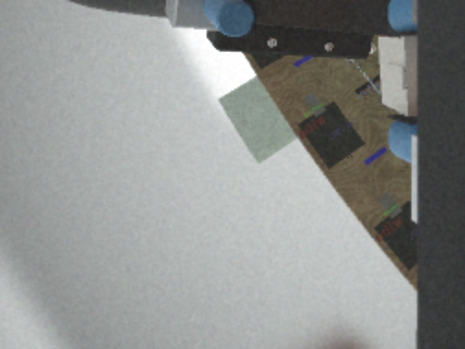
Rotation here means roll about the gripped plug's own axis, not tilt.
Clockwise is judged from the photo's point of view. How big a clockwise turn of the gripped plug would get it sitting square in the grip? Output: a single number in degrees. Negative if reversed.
6

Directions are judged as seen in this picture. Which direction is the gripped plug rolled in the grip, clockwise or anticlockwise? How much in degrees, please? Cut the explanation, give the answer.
anticlockwise, 6°

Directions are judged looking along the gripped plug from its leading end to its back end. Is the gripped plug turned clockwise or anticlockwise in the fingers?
clockwise

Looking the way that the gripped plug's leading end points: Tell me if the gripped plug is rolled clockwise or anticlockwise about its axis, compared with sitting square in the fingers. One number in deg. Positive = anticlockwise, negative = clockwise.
6
